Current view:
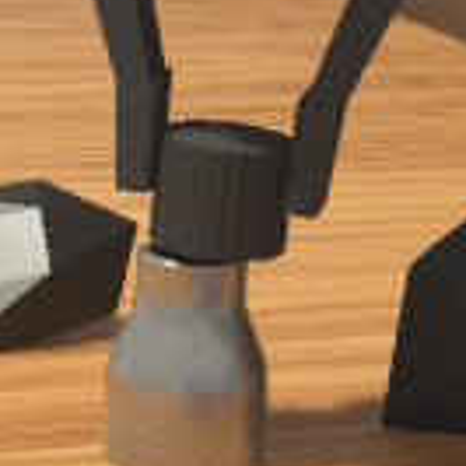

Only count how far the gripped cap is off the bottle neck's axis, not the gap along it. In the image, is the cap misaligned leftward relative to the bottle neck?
No

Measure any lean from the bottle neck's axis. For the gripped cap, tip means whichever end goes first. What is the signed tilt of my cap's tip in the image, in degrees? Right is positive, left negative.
-3.2°

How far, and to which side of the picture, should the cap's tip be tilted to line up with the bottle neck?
3.2° to the right

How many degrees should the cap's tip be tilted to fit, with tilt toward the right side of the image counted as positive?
3.2°
